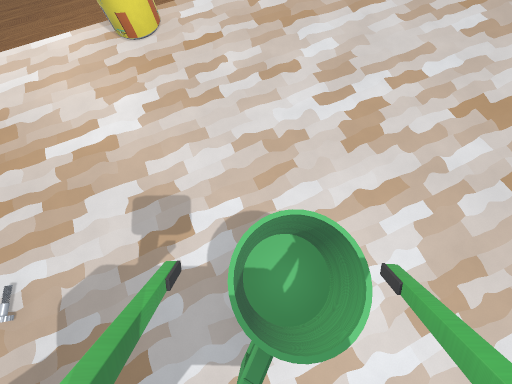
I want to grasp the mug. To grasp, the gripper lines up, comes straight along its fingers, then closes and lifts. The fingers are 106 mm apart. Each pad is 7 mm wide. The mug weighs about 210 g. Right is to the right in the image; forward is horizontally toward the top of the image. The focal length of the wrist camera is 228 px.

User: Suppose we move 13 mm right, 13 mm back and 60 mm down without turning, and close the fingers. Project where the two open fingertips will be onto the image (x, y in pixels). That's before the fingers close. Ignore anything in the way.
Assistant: (222, 286) and (362, 288)

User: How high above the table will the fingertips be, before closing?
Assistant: 34 mm

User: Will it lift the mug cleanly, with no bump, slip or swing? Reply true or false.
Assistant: true

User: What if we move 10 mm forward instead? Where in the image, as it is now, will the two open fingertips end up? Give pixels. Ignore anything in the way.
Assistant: (183, 246) and (376, 248)

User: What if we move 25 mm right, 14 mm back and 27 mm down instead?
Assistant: (232, 291) and (404, 294)
